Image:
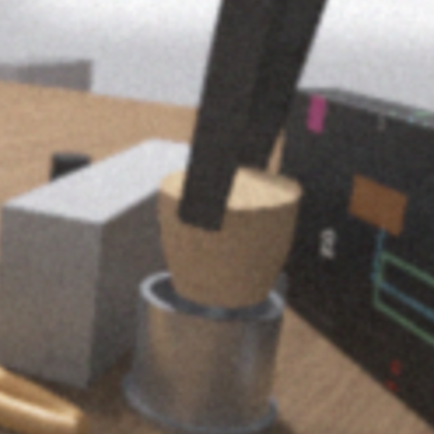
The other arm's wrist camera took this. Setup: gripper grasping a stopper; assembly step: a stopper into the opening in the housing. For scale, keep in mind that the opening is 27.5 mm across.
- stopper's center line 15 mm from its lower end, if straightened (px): (229, 221)
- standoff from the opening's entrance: 0.27 cm
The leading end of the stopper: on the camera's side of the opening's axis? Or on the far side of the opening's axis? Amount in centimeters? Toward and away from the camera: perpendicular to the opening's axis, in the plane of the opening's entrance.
Unclear from this view: somewhere between 0.50 cm to the camera's side and 0.50 cm to the far side. I'd look again from closer, or from another side.
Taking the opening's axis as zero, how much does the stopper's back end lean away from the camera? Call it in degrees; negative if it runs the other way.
-5.2
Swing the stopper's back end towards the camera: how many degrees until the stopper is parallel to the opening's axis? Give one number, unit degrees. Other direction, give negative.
-5.2
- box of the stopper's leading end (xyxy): [173, 268, 269, 307]
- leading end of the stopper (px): (220, 286)
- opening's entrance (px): (211, 295)
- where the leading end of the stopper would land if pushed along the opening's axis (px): (219, 298)
